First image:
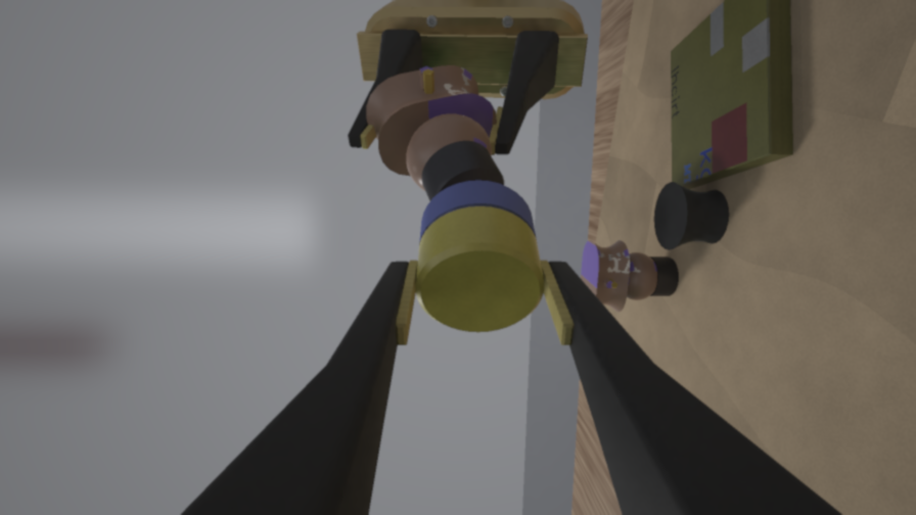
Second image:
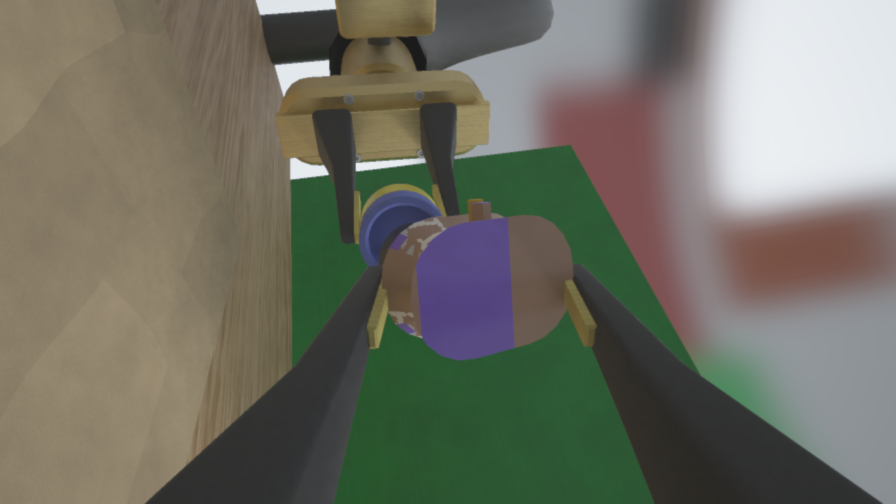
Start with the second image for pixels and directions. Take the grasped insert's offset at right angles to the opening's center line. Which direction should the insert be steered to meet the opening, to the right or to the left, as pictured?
It should be steered to the left.
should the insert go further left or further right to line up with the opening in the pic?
further left
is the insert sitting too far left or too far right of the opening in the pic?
too far right
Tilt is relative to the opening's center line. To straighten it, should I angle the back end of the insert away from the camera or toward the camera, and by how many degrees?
Away from the camera, 6 degrees
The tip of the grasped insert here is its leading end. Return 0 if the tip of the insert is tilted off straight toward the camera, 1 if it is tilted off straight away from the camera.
1
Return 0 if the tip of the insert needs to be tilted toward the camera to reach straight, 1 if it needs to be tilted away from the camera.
0
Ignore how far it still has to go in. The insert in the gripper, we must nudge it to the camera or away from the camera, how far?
To the camera, 1.7 mm.
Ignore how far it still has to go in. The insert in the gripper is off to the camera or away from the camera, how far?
Away from the camera, 1.7 mm.
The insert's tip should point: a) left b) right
b
